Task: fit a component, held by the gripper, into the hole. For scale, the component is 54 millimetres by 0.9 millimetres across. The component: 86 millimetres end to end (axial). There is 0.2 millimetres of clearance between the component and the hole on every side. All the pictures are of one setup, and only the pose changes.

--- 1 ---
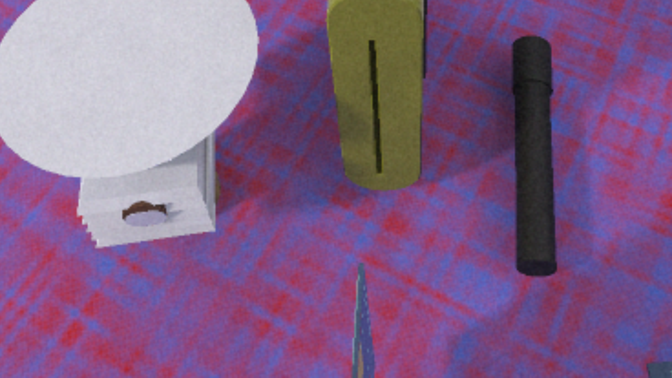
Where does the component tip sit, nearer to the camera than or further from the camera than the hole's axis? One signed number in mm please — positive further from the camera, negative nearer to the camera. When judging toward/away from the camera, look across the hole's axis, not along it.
0.1
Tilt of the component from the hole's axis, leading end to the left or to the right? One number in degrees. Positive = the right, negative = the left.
1
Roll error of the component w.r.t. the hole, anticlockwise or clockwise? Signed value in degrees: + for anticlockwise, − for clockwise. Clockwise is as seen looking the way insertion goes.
0
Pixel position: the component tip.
[367, 318]
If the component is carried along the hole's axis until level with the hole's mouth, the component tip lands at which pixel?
[376, 115]
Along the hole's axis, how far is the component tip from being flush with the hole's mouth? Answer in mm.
44.2 mm

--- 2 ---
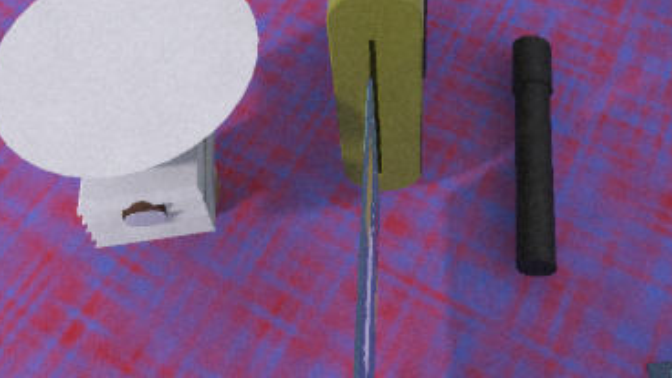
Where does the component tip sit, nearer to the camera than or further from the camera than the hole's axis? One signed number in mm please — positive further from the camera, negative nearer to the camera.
0.0
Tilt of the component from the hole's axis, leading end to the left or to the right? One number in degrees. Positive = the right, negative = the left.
0
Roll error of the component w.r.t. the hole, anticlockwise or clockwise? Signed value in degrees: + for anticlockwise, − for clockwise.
0
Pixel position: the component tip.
[374, 150]
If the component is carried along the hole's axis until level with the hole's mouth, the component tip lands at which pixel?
[376, 114]
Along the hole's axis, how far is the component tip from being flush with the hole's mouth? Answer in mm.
8.9 mm

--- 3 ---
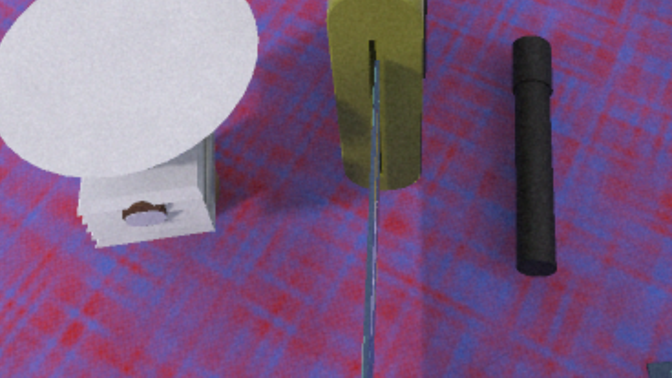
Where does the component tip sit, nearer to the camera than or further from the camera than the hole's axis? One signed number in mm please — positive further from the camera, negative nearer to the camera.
4.5
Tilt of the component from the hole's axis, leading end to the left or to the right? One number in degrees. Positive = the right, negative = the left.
0
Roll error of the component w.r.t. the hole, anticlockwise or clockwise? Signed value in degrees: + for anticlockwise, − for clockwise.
-2
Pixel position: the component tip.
[377, 130]
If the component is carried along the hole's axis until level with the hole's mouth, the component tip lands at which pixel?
[377, 125]
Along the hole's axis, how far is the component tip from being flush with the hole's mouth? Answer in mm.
1.3 mm

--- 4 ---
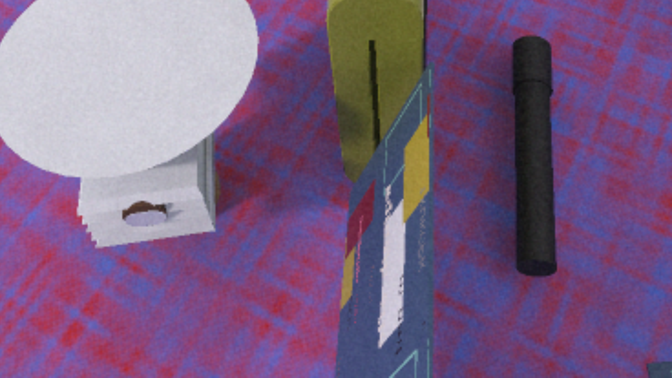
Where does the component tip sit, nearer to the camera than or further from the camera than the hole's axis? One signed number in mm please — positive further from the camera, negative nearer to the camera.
0.8
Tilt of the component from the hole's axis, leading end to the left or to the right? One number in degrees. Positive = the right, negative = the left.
1
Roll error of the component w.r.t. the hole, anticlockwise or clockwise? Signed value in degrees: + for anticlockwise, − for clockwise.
-20
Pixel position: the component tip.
[388, 132]
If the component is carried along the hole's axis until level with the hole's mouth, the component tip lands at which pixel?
[388, 117]
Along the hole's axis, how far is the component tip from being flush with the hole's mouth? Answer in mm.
3.9 mm

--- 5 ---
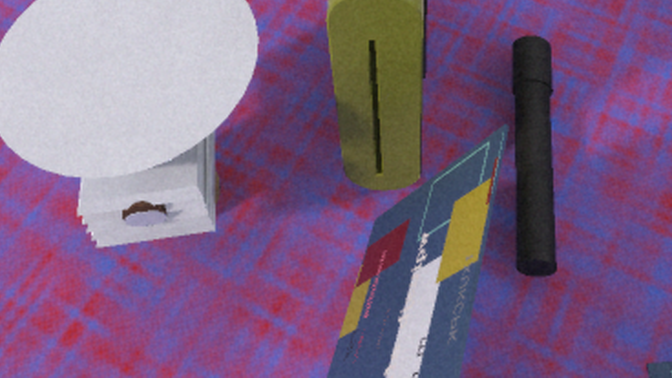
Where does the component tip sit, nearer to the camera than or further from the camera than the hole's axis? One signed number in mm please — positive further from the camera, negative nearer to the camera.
1.3
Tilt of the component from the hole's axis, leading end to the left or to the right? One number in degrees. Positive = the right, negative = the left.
14
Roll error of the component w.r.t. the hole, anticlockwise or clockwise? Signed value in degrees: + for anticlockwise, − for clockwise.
-30
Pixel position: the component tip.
[435, 176]
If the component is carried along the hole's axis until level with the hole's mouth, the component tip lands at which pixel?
[434, 119]
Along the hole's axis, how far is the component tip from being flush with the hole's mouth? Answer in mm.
14.0 mm

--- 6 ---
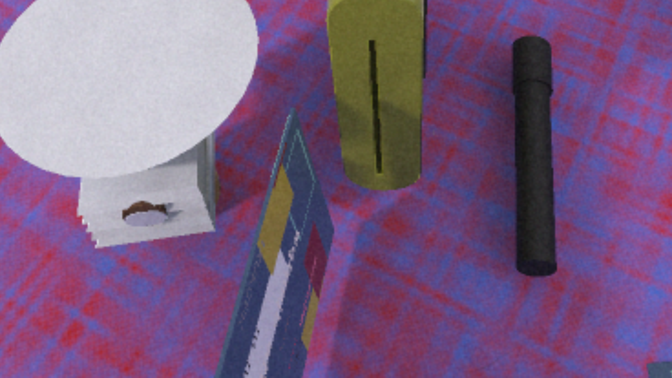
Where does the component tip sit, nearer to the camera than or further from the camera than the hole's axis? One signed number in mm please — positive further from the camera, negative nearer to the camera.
9.3
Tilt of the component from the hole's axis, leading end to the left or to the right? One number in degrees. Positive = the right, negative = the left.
8
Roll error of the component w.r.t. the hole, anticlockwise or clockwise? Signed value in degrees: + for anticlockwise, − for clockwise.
5
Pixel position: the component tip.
[315, 173]
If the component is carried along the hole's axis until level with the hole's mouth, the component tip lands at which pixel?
[318, 133]
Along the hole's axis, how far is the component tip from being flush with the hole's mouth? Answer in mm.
10.3 mm

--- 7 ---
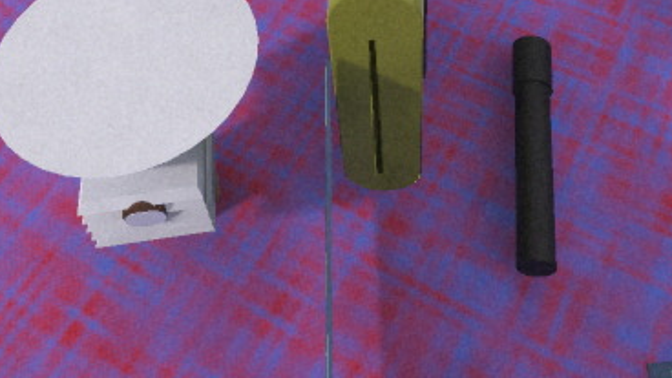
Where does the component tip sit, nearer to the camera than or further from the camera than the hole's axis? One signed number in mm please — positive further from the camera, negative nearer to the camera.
5.1
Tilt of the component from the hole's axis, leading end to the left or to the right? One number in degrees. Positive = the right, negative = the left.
-4
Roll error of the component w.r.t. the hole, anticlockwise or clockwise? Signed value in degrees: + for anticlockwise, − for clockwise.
-4
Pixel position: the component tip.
[327, 129]
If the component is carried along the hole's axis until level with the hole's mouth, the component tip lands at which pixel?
[328, 124]
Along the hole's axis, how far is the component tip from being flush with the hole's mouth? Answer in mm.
1.4 mm

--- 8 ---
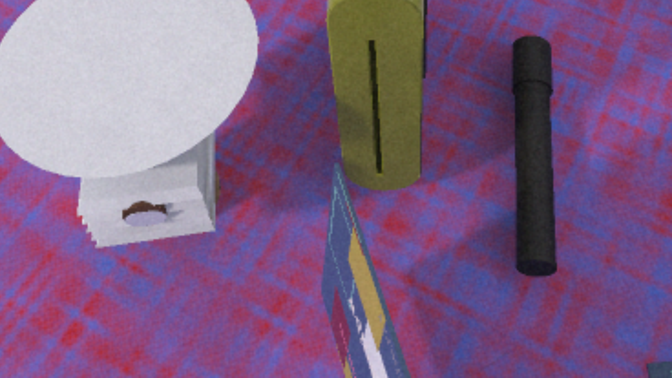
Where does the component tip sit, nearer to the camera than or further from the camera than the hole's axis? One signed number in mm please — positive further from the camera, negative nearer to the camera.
0.0
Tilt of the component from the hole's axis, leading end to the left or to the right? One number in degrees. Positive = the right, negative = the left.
-21
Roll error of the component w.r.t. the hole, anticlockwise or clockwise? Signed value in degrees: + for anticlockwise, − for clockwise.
-7
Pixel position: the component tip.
[328, 232]
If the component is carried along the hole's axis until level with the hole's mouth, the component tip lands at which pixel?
[337, 112]
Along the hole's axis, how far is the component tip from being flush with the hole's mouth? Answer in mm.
28.0 mm
